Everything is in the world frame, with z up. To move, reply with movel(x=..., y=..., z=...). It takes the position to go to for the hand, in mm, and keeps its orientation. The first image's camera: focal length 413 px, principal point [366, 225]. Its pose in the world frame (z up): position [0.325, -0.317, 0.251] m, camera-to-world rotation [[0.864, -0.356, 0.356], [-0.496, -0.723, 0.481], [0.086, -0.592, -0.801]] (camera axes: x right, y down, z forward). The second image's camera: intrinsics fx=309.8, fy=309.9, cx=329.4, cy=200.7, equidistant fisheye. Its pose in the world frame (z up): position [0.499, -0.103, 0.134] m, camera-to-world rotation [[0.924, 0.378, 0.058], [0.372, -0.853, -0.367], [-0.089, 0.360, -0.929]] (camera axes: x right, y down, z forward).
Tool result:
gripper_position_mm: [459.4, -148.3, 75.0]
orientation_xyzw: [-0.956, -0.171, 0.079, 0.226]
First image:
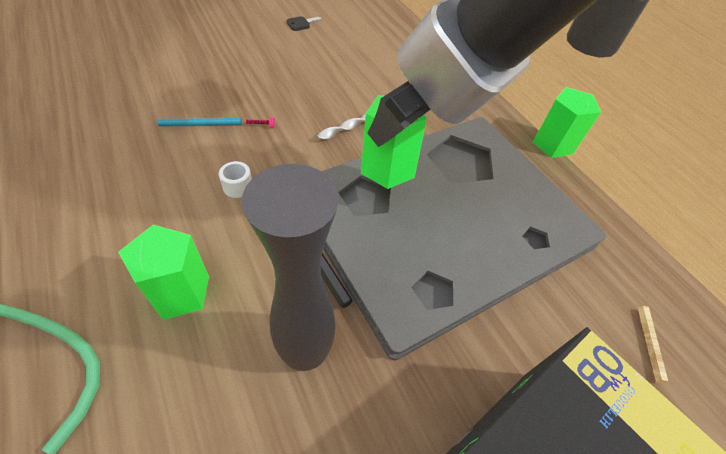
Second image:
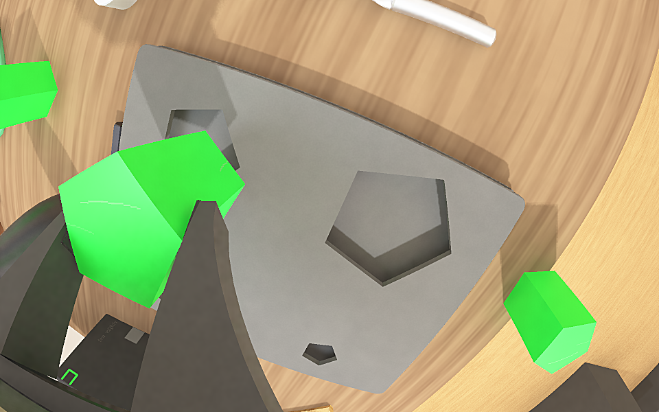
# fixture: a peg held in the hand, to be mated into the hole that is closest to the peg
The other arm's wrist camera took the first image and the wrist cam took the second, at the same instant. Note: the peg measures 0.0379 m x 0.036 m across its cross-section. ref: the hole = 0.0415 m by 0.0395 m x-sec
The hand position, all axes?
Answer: [459.4, -148.3, 75.0]
